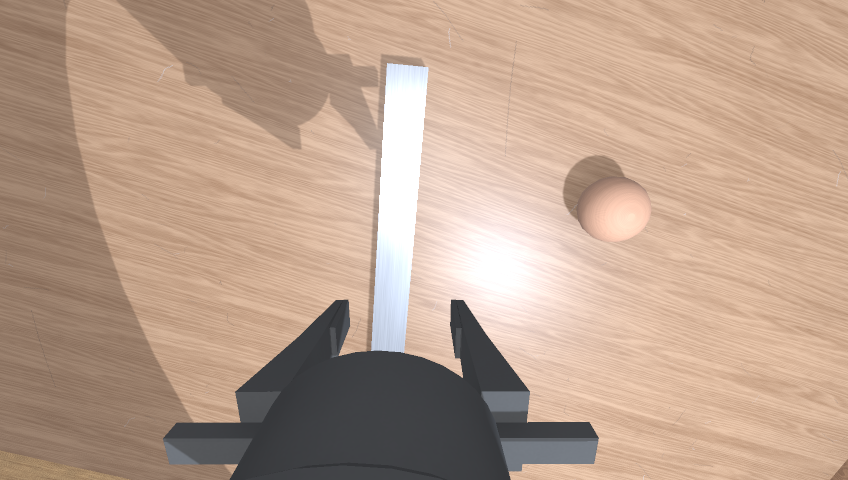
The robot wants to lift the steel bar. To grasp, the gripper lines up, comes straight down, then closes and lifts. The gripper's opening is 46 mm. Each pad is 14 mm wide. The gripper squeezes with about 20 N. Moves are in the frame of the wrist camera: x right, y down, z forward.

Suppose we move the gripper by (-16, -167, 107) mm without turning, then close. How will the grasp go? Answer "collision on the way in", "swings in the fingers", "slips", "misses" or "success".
collision on the way in

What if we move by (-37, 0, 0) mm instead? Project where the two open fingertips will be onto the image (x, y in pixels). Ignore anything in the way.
(267, 312) and (368, 312)

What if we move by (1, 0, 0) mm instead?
(352, 312) and (453, 312)

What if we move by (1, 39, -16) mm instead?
(344, 416) and (457, 416)

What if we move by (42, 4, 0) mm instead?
(442, 320) and (542, 320)
